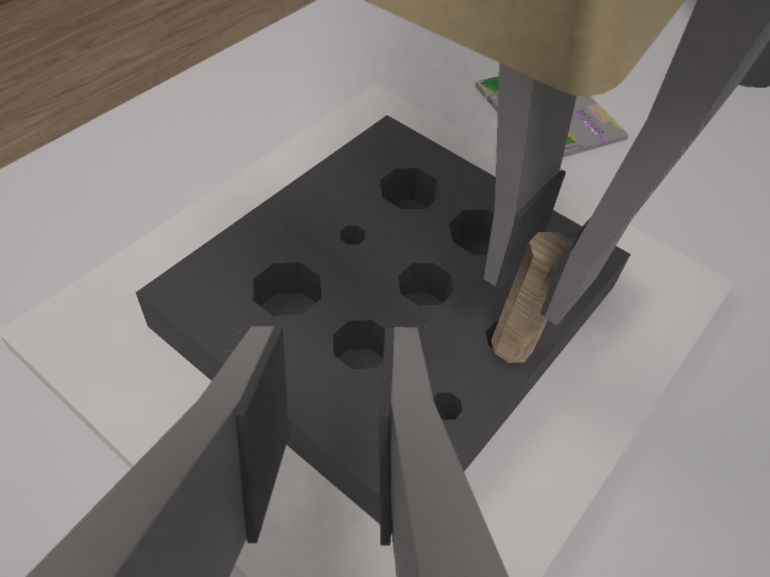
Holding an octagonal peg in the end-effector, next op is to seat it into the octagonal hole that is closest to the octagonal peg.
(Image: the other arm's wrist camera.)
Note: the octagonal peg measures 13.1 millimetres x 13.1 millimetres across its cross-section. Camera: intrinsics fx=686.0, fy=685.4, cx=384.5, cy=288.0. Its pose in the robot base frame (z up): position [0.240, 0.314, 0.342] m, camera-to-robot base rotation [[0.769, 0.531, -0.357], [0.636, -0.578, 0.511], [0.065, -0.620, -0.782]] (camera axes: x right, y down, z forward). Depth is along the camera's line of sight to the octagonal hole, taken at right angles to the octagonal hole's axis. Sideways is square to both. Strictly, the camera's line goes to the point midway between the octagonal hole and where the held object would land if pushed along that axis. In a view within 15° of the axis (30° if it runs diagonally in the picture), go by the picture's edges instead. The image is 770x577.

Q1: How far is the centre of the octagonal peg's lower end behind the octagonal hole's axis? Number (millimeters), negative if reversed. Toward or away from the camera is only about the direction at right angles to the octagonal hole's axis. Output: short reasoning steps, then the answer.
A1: Leading end at [511, 346], octagonal hole at [506, 337]
Gap along the axis ≈ 3.2 mm
Pushed straight in, it lands at [509, 351]
Its miss has a component of 11.5 px toward the viewer
Scale that way ≈ 2.36 px/mm
Offset = 11.5 / 2.36 = 4.9 mm
=> -4.9
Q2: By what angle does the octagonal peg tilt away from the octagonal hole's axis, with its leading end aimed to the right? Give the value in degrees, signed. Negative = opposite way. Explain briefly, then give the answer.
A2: Leading end at [511, 346]
30 mm back along its center line: [536, 289]
If it were straight, that would be at [532, 290]
The difference has a component of 2.8 px to the right
At about 3.39 px/mm, that's 2.8 / 3.39 = 0.8 mm
Its tail end leans asin(0.8 / 30) = 2° that way, so its leading end points to the left
=> -2
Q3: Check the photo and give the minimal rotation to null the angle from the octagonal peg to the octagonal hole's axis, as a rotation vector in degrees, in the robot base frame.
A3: [2, -1, 0]
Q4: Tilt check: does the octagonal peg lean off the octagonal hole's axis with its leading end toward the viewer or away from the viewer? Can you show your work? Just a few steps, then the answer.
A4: If it were straight, the octagonal peg would be seen about 36° from end-on
It's seen about 38° from end-on
Its tail end leans 38 - 36 = 2° away from the viewer, so its leading end points toward the viewer
=> Toward
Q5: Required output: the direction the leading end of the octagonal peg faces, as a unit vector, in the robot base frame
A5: [-0.02, -0.04, -1.00]
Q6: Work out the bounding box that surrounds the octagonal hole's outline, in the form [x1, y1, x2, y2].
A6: [485, 321, 527, 355]
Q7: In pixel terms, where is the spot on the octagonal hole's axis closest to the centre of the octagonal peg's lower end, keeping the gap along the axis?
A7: [508, 332]
